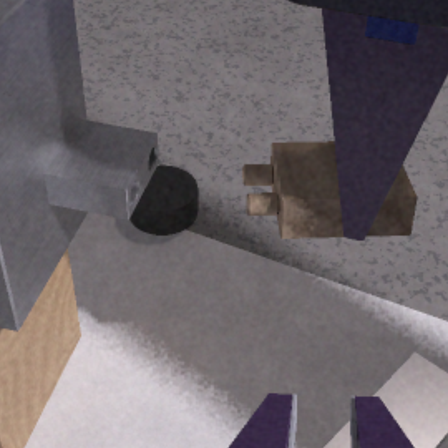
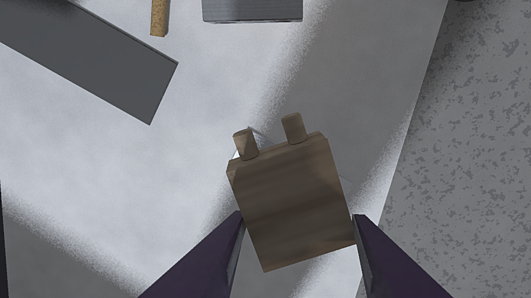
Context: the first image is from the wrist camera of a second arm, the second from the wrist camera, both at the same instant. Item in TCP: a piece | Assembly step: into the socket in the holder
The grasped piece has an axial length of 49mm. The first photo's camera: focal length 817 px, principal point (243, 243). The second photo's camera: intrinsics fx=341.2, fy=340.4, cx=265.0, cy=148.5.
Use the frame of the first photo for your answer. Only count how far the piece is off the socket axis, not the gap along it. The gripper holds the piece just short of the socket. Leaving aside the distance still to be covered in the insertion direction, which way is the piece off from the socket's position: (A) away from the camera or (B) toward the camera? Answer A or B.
A

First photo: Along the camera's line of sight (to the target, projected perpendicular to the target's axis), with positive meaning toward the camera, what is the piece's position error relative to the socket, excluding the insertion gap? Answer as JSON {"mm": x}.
{"mm": -2.3}

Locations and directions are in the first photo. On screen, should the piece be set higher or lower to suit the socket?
lower

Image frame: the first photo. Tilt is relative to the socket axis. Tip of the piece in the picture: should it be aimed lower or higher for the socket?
higher

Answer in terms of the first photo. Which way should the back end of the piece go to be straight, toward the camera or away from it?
Toward the camera, by 13°.
